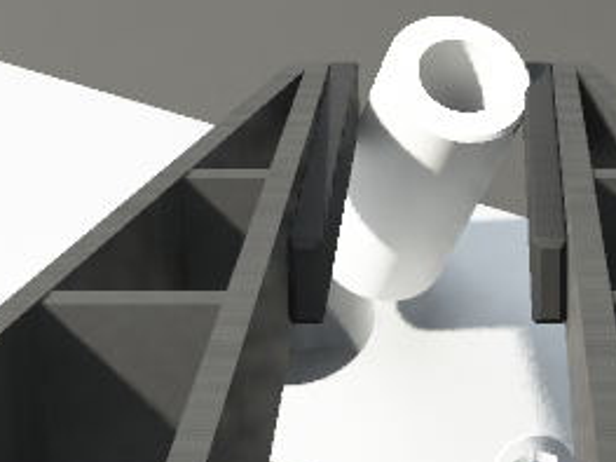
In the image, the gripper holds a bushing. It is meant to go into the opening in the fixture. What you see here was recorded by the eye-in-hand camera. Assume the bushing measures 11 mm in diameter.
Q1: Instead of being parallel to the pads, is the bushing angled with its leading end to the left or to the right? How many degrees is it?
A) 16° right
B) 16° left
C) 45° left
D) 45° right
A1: B
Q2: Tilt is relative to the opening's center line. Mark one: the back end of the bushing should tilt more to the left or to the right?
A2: left
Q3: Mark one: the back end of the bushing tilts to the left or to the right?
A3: right
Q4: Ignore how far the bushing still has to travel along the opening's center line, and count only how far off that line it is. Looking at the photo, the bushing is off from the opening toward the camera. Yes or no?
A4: No
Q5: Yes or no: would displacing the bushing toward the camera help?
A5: Yes
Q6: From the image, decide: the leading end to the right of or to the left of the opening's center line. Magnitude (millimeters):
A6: Right, 7.9 mm
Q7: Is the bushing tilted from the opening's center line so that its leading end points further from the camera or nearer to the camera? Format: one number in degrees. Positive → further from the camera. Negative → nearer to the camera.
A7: 12
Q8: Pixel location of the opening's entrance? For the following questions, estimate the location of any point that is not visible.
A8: (296, 313)
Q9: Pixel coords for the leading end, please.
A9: (381, 240)
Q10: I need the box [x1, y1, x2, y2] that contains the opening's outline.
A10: [219, 251, 374, 379]
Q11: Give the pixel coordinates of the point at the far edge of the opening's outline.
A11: (284, 253)
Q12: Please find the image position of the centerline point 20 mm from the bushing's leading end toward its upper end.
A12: (446, 105)
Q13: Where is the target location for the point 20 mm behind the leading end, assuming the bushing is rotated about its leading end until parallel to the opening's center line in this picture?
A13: (348, 73)
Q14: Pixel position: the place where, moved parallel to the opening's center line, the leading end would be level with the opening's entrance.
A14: (389, 284)
